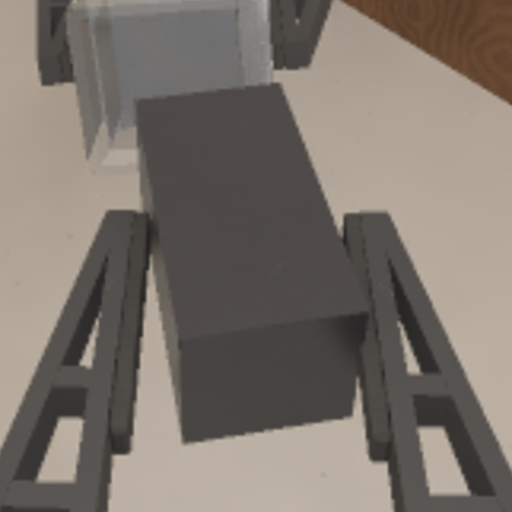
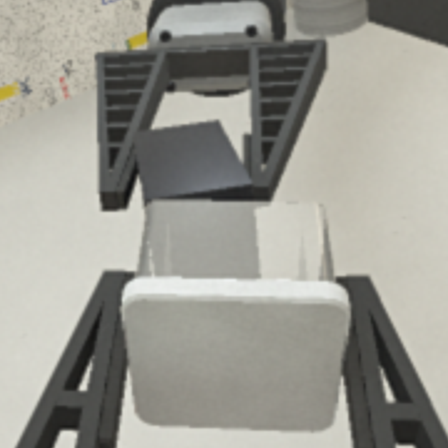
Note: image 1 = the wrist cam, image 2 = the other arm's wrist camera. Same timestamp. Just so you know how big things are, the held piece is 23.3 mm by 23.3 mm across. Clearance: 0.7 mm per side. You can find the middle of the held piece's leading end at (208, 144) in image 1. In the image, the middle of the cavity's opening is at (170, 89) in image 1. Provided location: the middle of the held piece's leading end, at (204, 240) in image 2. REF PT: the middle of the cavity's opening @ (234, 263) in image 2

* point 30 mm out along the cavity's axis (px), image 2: (235, 167)
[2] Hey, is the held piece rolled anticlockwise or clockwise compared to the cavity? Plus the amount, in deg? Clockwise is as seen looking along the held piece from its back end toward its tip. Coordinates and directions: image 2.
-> 3.6° clockwise
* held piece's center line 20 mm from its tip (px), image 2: (192, 201)
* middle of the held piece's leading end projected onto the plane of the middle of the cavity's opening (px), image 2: (202, 280)
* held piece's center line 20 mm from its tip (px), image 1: (233, 238)
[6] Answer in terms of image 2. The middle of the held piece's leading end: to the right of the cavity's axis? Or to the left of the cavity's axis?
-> left
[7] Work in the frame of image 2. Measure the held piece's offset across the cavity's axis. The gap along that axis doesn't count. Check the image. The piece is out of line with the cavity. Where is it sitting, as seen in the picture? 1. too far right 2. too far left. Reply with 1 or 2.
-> 2
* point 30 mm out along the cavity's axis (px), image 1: (155, 178)
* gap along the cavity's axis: 11.2 mm
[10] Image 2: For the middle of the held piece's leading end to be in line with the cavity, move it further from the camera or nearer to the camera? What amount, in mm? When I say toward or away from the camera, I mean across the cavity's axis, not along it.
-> 5.3 mm nearer
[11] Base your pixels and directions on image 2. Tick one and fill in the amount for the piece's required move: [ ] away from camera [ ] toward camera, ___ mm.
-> Toward camera, 5.3 mm
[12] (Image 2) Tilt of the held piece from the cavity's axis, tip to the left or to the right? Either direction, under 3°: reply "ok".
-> right
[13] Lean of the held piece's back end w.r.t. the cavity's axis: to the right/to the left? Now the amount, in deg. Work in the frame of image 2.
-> 10.4° left
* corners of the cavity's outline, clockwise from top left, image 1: (91, 29), (235, 18), (246, 148), (109, 155)
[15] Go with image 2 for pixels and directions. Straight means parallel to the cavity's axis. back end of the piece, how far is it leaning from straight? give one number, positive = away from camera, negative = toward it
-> +17.0°
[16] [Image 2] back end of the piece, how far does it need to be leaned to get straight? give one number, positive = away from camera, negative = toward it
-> -17.0°
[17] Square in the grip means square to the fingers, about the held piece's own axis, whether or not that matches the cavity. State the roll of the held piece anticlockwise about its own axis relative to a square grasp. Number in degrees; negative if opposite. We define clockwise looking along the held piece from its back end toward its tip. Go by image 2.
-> -1.7
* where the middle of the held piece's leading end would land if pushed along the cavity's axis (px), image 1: (209, 113)
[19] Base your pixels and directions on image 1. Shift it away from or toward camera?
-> Toward
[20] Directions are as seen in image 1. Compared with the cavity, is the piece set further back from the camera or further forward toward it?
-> Further back
